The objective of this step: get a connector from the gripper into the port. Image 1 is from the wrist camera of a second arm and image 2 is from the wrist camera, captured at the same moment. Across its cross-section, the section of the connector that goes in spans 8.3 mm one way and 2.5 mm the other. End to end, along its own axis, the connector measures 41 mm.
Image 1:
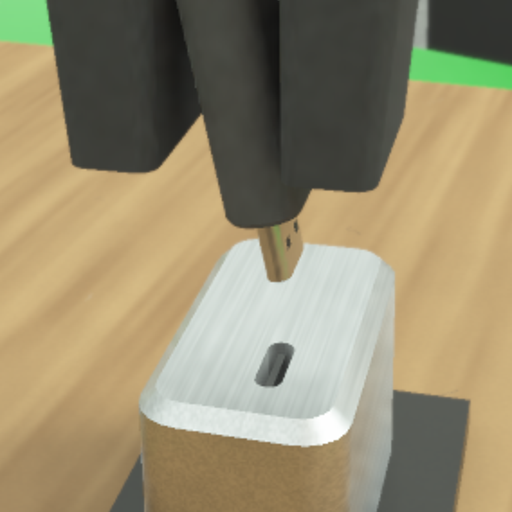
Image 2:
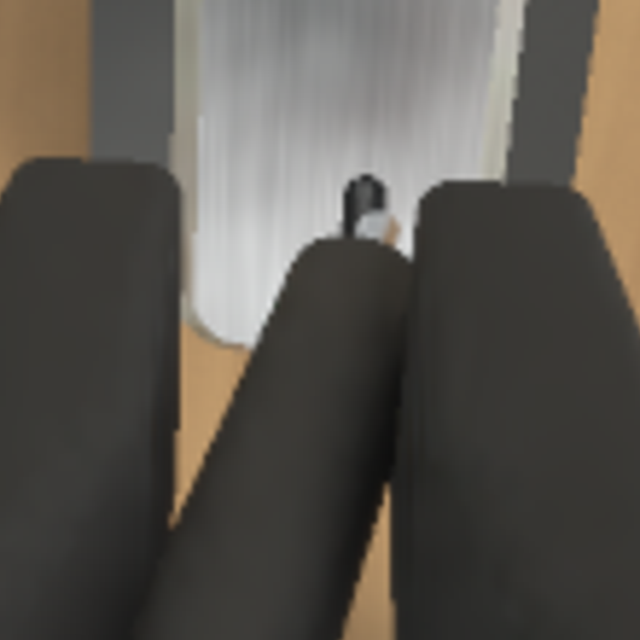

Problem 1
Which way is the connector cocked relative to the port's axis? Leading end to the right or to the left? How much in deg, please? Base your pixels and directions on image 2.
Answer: Right, 11°
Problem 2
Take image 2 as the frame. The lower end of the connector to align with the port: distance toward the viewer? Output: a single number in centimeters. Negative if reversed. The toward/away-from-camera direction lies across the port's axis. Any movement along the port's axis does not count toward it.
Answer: -0.30
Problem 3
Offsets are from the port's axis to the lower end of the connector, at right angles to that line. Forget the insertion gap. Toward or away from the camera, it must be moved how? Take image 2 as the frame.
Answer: Away from the camera
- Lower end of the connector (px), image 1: (286, 265)
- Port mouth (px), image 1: (275, 364)
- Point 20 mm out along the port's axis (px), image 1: (272, 183)
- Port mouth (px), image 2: (362, 234)
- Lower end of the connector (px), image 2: (376, 271)
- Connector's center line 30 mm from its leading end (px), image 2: (257, 594)
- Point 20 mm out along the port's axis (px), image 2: (363, 412)
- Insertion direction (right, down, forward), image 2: [0.06, -0.52, 0.85]
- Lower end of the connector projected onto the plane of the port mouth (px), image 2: (375, 193)
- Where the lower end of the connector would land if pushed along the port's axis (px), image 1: (287, 349)
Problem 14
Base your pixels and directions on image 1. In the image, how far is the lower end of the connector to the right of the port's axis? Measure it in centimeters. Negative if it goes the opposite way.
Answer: 0.13
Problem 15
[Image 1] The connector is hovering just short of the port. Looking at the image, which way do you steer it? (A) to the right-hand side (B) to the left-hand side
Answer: B
